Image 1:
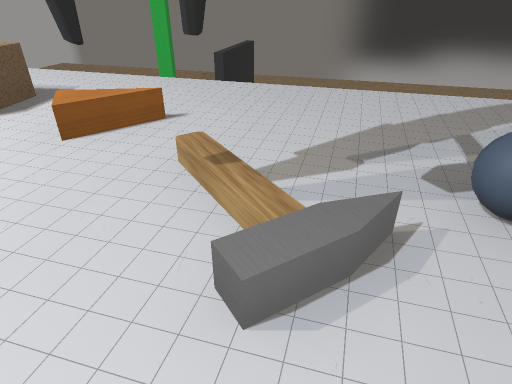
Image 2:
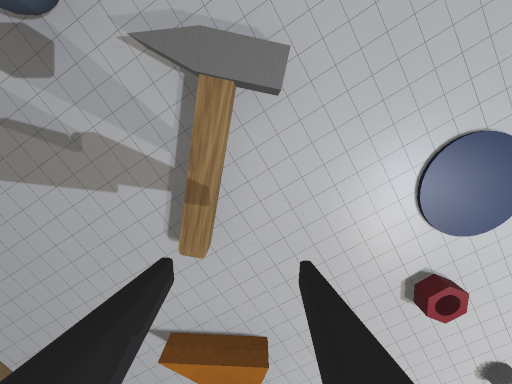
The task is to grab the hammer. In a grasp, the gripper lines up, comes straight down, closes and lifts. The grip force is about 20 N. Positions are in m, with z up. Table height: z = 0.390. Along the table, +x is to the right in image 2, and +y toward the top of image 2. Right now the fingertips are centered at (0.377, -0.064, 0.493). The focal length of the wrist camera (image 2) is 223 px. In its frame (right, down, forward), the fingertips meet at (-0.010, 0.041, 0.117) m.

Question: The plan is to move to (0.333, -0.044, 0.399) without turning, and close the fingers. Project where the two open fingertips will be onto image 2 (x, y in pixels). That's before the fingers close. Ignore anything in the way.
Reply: (160, 188) and (233, 189)

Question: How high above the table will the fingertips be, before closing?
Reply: 0.009 m

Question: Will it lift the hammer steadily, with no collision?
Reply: No

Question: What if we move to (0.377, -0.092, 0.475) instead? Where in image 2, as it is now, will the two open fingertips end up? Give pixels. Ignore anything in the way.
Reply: (187, 292) and (292, 294)

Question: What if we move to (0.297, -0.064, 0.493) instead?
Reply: (23, 268) and (147, 271)

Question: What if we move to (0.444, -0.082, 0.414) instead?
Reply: (283, 234) and (358, 236)
